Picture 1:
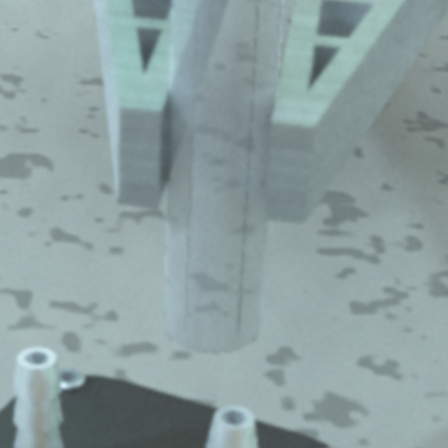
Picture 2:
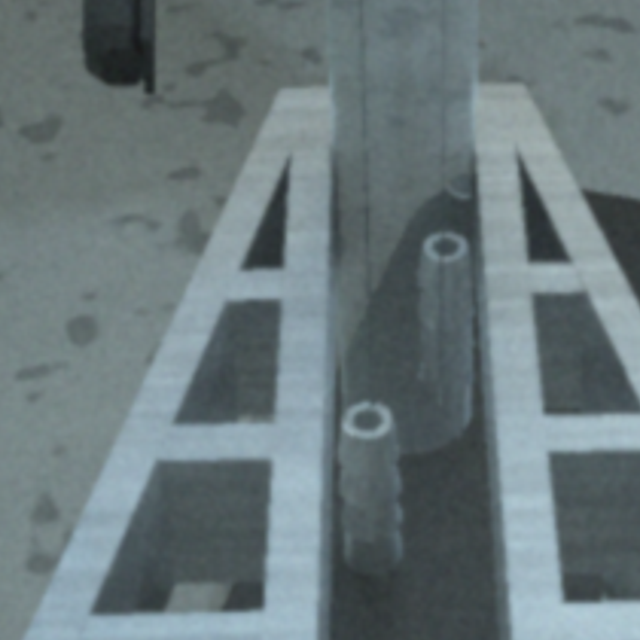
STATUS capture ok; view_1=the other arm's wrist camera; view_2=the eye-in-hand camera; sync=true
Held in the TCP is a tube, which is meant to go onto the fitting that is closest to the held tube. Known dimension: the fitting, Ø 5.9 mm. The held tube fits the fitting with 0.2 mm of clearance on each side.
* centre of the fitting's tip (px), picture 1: [234, 417]
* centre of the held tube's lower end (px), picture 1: [212, 327]
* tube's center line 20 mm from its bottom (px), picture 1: [219, 173]
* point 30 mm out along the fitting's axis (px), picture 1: [250, 183]
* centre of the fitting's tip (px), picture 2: [367, 420]
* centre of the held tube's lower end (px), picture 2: [407, 411]
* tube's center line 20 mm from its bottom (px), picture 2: [405, 233]
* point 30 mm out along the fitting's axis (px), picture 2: [356, 164]
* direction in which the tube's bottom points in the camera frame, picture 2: [0.00, 0.80, 0.60]
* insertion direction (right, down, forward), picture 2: [0.01, 0.79, 0.61]
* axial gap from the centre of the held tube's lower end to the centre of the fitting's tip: 7.8 mm
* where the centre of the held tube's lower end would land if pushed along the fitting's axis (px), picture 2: [408, 472]
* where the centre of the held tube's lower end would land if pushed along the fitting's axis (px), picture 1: [209, 382]
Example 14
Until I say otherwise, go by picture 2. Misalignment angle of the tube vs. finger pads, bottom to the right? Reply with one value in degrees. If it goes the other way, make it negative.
0
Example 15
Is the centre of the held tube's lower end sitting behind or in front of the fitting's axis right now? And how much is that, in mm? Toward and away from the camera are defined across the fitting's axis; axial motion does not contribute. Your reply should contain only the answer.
in front, 6.7 mm
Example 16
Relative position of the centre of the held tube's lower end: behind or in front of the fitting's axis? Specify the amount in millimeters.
in front, 6.7 mm
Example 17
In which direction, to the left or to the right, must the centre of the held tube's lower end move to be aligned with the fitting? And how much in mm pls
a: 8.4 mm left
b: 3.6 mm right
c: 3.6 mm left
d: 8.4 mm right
c
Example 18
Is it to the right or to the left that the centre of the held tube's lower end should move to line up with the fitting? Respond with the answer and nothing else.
left
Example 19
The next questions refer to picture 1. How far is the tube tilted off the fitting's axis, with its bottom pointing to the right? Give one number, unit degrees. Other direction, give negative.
1
